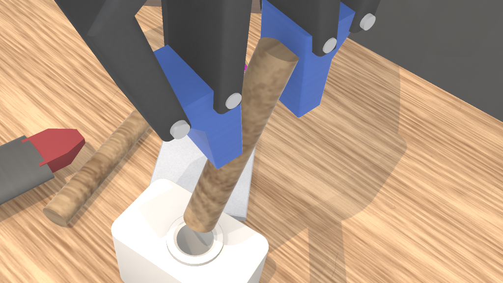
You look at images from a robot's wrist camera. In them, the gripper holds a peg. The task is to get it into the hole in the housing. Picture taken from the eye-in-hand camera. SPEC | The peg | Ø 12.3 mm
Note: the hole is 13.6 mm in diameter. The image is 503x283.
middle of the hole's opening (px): (195, 236)
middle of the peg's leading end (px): (199, 219)
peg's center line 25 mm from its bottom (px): (222, 170)
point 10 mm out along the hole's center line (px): (196, 222)
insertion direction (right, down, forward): [-0.12, 0.66, 0.75]
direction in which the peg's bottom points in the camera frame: [-0.37, 0.75, 0.56]
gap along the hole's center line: 4.6 mm
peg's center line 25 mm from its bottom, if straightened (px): (202, 178)
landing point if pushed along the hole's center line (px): (199, 226)
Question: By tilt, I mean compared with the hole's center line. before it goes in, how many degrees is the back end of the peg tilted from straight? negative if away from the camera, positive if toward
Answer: -11°
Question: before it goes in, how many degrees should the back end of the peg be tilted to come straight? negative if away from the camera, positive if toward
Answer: +11°
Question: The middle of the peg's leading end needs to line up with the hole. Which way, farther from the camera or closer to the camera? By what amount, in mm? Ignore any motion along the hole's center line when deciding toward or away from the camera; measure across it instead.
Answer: 4.6 mm closer
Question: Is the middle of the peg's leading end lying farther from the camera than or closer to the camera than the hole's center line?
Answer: farther
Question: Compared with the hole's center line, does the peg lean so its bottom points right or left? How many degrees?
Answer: 15° left
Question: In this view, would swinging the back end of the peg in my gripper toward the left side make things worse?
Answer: No
